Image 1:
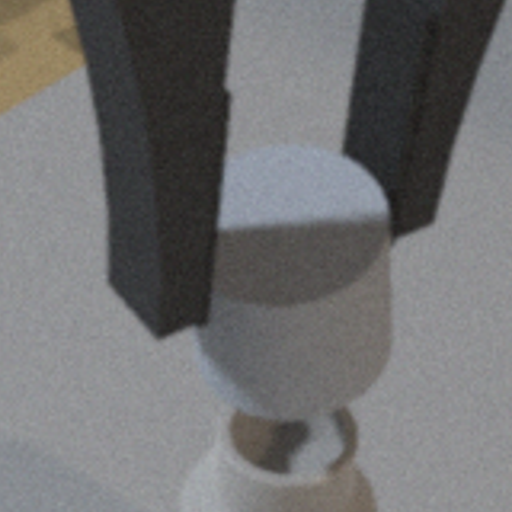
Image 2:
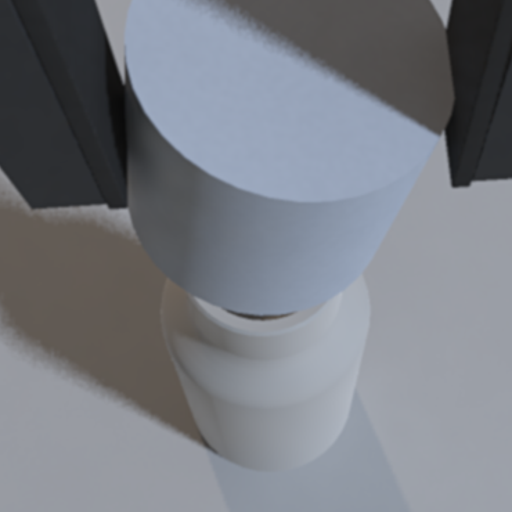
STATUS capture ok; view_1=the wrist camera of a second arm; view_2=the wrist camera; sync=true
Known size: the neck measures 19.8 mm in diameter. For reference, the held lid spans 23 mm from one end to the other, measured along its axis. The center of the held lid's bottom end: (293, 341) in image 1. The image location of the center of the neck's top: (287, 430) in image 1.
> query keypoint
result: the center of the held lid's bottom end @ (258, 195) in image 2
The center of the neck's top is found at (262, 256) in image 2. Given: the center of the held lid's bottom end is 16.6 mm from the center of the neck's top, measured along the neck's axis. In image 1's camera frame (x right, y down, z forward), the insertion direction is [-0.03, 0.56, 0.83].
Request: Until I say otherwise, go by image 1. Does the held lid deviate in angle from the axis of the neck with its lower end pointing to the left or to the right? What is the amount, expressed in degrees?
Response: right, 7°

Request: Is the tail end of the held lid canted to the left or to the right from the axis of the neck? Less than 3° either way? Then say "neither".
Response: left

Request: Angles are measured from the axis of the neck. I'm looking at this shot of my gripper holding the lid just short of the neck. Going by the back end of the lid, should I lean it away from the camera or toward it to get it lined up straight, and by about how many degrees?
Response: Away from the camera, 6°

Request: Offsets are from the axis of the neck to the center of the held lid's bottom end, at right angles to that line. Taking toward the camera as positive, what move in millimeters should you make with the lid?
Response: 0.7 mm

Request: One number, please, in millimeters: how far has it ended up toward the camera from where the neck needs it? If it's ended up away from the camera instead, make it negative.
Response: -0.7 mm

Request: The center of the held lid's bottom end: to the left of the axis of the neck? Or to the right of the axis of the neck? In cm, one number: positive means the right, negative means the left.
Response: -0.05

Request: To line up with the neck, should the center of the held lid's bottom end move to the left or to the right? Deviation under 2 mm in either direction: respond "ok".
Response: ok
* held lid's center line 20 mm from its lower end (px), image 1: (284, 240)
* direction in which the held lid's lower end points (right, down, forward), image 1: [0.10, 0.49, 0.87]
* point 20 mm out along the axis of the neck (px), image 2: (257, 171)
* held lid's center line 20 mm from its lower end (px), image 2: (289, 75)
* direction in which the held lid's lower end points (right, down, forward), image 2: [-0.19, 0.31, 0.93]
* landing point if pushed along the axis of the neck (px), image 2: (262, 263)
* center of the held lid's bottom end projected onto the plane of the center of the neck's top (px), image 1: (284, 426)
